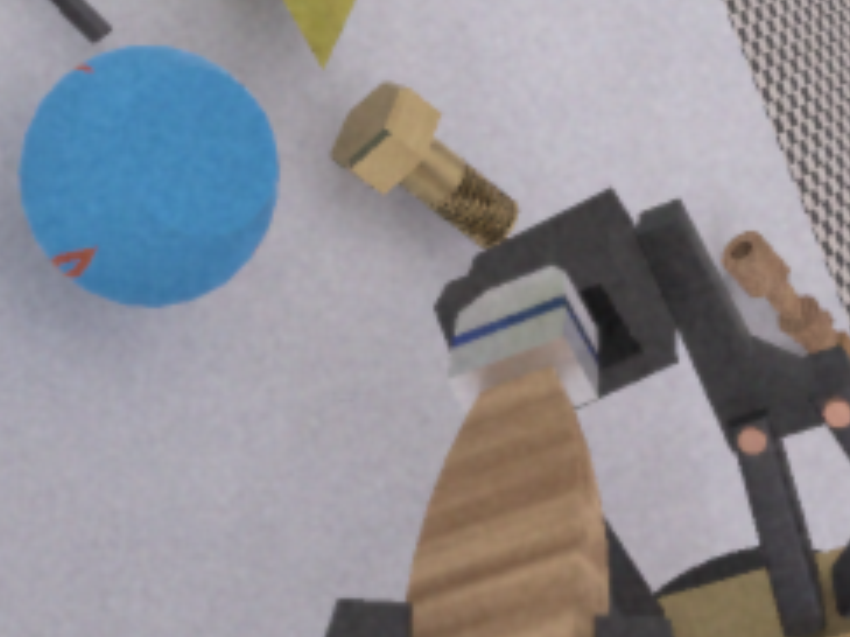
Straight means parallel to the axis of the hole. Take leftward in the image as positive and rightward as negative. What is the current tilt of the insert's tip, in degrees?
3.3°
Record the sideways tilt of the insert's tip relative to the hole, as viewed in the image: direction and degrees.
Left, 3.3°
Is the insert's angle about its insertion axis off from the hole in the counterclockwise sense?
No.
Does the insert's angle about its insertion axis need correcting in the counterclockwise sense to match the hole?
Yes.
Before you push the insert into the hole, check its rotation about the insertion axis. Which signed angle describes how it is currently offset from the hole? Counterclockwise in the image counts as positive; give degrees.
-5.5°
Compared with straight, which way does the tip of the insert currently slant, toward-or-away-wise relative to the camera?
Toward the camera
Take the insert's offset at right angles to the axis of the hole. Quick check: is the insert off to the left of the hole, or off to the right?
It's off to the left.
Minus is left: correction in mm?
6.7 mm
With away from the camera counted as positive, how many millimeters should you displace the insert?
8.6 mm
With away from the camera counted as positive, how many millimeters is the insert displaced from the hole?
-8.6 mm
